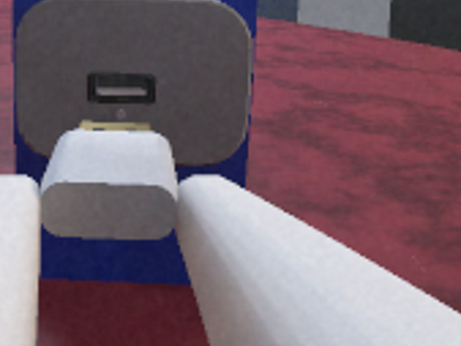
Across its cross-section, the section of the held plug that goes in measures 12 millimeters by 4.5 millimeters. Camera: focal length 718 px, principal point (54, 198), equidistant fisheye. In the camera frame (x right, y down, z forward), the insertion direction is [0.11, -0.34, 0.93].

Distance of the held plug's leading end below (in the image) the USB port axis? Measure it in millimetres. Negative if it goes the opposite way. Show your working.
Tip at (115, 135), USB port at (121, 88)
Gap along the axis ≈ 20.4 mm
Pushed straight in, it lands at (118, 109)
Its miss has a component of 21.0 px toward the bottom of the picture
Scale that way ≈ 4.93 px/mm
Offset = 21.0 / 4.93 = 4.3 mm
Answer: 4.3
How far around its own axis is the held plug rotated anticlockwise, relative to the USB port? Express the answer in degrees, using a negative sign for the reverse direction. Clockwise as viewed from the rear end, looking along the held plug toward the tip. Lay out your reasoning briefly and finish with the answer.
Across its tip, its midline runs from (80, 134) to (150, 136)
Matched to the USB port, that would run from (80, 134) to (150, 136)
So it's rolled about 0°
Answer: 0
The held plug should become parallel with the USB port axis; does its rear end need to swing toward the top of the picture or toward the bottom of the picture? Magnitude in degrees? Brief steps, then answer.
Tip at (115, 135)
30 mm back along its center line: (109, 190)
If it were straight, that would be at (108, 192)
The difference has a component of 2.3 px toward the top of the picture
At about 7.18 px/mm, that's 2.3 / 7.18 = 0.3 mm
Its rear end leans asin(0.3 / 30) = 1° that way, so its tip points toward the bottom of the picture
Answer: Down, 1°
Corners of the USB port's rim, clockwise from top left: (90, 75), (153, 77), (152, 101), (89, 99)
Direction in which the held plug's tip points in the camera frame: [0.10, -0.33, 0.94]
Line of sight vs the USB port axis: 11°
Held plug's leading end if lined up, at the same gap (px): (119, 110)
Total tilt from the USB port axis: 1°
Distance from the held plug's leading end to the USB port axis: 4.3 mm
